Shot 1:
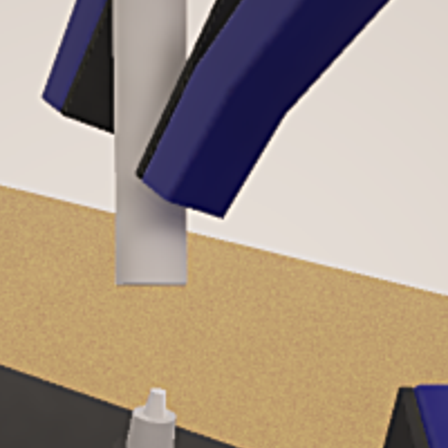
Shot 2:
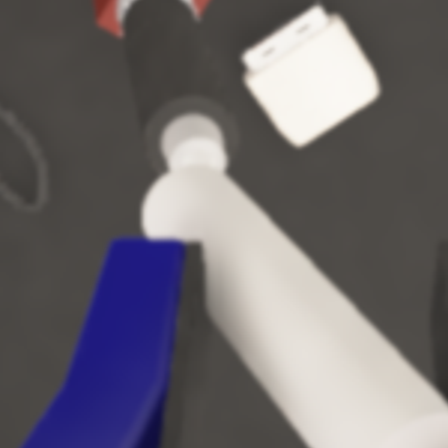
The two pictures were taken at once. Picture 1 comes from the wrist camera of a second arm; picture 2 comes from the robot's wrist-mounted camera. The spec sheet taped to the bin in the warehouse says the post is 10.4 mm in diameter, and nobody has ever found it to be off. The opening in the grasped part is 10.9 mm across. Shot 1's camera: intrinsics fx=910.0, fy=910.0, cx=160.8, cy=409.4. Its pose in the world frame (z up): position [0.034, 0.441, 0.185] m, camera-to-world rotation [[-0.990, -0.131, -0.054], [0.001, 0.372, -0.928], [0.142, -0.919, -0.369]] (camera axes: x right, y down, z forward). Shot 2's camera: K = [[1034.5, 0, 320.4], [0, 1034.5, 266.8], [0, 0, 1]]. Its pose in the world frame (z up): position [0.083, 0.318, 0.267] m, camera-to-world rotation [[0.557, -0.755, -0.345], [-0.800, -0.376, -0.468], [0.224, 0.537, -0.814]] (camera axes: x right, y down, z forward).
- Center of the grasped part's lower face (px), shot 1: (151, 285)
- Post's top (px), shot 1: (158, 391)
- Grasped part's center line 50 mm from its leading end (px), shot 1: (150, 14)
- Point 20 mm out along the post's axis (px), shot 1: (171, 300)
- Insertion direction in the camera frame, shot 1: [-0.14, 0.92, 0.37]
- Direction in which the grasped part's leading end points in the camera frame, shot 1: [0.00, 0.99, 0.13]
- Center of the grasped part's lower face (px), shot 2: (188, 207)
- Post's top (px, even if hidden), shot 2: (202, 178)
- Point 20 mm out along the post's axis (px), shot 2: (219, 241)
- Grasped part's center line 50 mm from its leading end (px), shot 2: (378, 427)
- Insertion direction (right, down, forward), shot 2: [-0.22, -0.54, 0.81]
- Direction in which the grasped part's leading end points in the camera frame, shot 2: [-0.49, -0.50, 0.71]
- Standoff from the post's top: 0.0248 m
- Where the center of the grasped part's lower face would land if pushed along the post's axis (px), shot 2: (169, 130)
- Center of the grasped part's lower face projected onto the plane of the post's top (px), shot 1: (134, 403)
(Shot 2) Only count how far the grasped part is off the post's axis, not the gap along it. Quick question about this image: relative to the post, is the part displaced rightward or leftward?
It's displaced leftward.
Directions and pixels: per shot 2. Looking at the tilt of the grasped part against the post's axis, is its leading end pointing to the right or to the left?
Left
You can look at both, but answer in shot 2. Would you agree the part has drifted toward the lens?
Yes
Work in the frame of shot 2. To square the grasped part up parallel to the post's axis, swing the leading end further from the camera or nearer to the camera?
Further
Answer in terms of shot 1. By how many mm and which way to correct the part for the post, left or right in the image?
4.5 mm right
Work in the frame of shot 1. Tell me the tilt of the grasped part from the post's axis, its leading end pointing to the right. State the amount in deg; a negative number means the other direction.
9
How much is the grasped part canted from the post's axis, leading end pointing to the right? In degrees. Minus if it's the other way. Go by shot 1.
9
